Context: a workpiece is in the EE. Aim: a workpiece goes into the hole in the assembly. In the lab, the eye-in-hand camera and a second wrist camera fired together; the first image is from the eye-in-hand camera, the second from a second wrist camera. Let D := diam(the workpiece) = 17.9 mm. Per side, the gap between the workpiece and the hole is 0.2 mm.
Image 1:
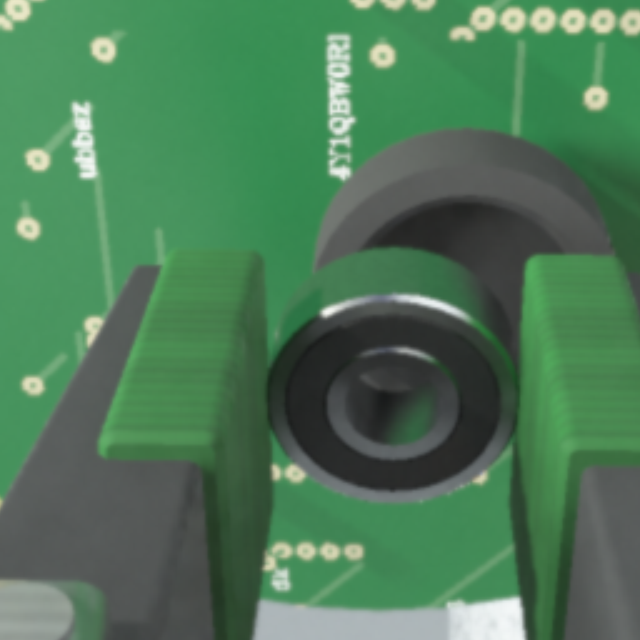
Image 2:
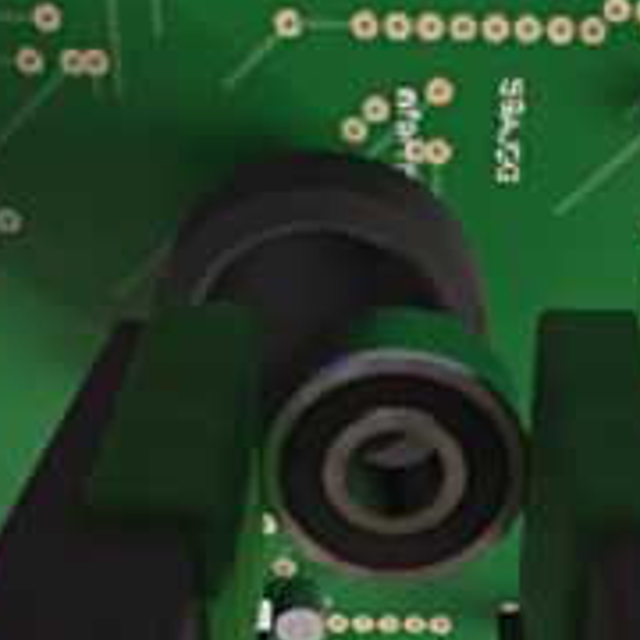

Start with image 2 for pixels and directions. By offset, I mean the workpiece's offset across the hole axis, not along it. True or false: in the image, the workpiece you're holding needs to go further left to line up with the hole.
True

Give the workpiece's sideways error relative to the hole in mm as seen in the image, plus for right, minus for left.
+5.8 mm

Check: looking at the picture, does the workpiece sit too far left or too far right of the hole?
Too far right

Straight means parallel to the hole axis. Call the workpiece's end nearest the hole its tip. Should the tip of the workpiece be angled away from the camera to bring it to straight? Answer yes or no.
no

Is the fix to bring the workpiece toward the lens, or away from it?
Toward the lens, 0.8 mm.
